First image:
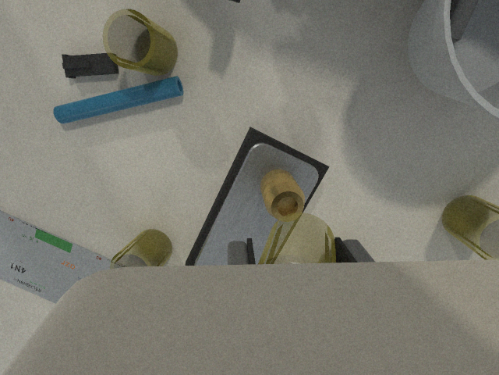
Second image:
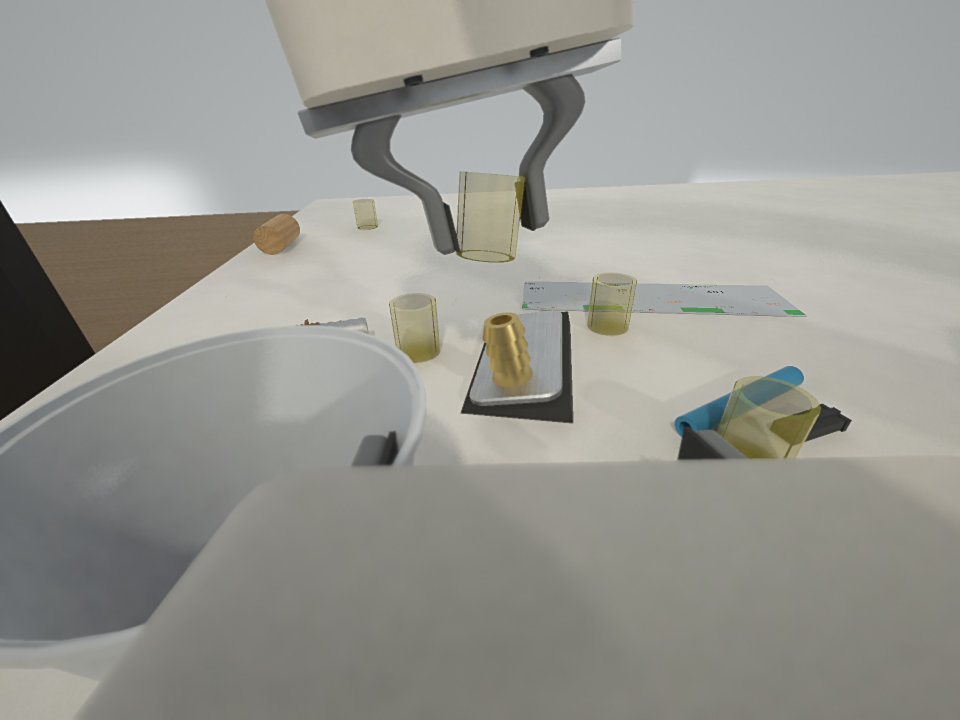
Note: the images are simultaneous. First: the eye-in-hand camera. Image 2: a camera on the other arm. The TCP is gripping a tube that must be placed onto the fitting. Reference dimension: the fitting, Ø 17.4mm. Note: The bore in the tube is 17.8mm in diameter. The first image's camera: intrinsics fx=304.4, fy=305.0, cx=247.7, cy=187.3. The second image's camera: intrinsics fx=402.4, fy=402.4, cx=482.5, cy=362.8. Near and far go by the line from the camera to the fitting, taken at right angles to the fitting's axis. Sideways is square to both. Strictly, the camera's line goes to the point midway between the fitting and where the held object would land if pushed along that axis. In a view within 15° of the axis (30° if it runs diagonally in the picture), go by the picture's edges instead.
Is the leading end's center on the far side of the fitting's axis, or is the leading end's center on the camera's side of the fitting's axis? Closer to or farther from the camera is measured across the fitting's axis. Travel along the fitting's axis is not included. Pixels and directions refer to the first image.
far side
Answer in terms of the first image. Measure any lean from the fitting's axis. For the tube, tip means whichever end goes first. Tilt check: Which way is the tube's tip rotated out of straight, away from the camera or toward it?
The tip is rotated 8° away from the camera.
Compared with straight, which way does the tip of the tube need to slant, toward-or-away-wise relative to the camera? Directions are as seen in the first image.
Toward the camera
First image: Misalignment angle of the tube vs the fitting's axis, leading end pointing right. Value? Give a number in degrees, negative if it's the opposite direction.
15
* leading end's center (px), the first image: (301, 242)
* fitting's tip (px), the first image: (287, 206)
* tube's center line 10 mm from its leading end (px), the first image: (298, 258)
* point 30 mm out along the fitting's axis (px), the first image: (304, 243)
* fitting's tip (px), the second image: (500, 319)
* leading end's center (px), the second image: (485, 255)
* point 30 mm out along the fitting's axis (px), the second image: (484, 243)
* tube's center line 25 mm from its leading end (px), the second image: (491, 180)
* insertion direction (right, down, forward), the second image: [0.21, 0.85, 0.49]
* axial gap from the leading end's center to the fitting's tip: 25.0 mm
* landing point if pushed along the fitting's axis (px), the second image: (498, 318)
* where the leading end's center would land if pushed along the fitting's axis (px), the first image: (287, 212)
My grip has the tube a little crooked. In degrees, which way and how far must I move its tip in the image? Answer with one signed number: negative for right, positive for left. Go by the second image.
-17°
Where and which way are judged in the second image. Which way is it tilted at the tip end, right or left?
left
